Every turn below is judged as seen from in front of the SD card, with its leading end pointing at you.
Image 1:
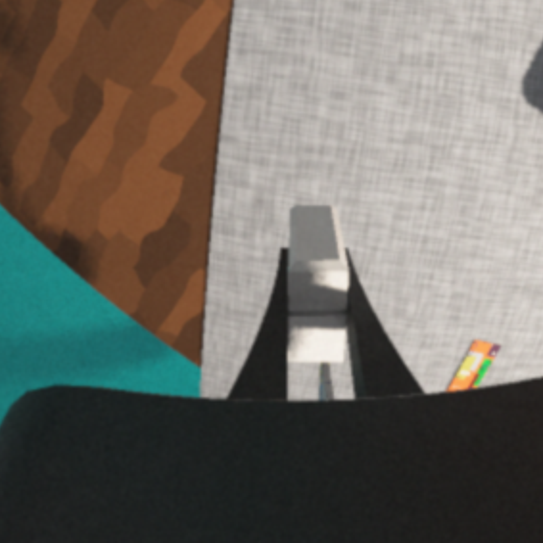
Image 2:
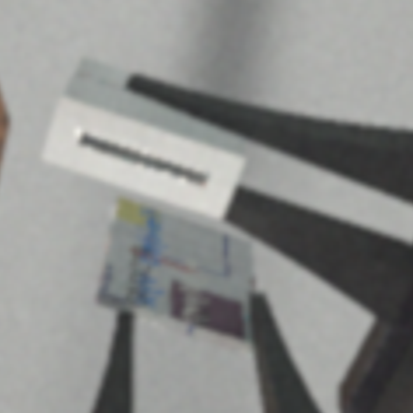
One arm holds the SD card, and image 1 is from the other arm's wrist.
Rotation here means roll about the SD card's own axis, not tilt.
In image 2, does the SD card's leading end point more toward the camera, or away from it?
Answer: Away
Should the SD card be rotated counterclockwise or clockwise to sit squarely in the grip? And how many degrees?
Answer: Clockwise, 22°
